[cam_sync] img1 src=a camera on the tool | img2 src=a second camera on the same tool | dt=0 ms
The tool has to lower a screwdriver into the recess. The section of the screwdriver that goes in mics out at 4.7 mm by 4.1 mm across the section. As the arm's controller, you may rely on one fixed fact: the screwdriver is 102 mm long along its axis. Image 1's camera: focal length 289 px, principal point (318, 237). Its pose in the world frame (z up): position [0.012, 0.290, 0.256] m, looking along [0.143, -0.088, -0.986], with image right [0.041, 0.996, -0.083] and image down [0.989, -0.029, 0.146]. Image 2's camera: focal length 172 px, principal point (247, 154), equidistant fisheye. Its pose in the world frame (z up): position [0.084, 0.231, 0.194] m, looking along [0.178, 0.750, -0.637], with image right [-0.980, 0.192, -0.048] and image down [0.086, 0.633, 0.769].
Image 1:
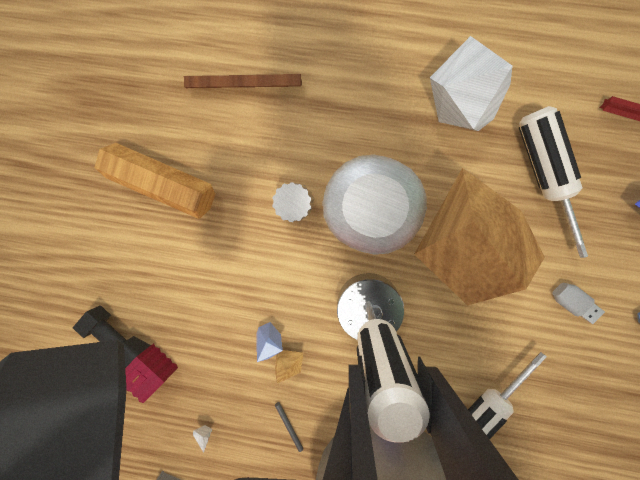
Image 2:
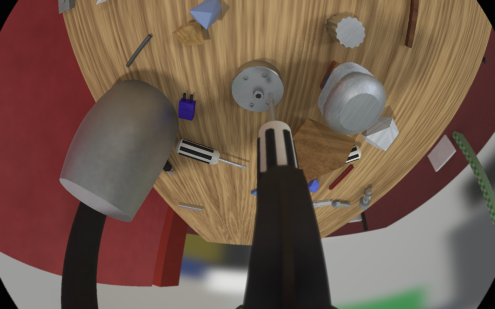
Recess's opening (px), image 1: (375, 314)
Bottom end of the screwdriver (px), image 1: (367, 304)
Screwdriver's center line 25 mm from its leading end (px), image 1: (372, 319)
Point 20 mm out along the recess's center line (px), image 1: (378, 327)
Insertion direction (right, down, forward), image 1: [0.08, -0.15, 0.99]
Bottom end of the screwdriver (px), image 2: (270, 94)
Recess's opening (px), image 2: (258, 96)
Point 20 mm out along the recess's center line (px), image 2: (258, 109)
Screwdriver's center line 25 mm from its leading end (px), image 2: (272, 112)
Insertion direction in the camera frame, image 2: [0.05, -0.77, 0.64]
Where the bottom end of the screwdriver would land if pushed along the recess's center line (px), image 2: (269, 89)
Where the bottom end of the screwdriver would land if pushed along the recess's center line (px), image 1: (366, 299)
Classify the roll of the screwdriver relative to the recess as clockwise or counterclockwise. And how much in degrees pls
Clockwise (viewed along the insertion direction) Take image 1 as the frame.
Unclear from this view: somewhere between 22 deg clockwise and 14 deg counterclockwise. A closer look or another angle would help.
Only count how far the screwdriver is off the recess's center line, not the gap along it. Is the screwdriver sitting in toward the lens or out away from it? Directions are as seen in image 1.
in
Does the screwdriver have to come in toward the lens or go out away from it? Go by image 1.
out
